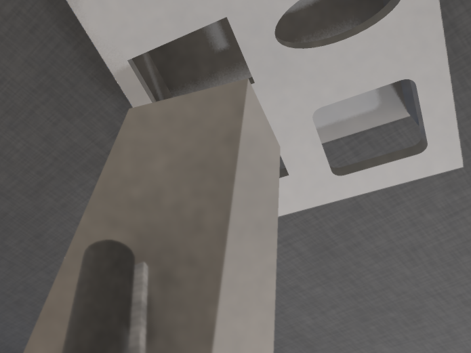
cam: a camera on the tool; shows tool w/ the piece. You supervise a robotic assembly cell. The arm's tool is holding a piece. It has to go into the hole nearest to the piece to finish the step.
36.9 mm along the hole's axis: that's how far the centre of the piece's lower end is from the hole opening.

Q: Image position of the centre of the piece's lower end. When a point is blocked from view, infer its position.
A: (203, 126)
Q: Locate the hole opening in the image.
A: (191, 71)
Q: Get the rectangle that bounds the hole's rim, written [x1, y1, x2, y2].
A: [127, 16, 254, 118]
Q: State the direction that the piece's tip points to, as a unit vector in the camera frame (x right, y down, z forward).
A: [0.23, -0.67, 0.70]
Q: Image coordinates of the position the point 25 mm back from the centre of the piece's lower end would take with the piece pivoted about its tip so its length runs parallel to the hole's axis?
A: (205, 177)
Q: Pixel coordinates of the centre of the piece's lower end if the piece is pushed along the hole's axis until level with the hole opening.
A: (202, 74)
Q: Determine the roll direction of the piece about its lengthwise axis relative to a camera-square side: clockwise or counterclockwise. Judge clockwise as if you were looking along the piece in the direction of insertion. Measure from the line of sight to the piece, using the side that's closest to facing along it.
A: counterclockwise
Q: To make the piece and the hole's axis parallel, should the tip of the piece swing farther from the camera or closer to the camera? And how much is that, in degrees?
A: 10° farther
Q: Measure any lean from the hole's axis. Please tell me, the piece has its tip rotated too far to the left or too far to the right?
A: Too far to the right.
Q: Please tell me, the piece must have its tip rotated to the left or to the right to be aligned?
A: To the left.
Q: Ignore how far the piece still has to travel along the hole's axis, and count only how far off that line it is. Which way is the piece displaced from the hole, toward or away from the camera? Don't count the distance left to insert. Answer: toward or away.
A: away
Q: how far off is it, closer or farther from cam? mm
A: farther, 1.4 mm
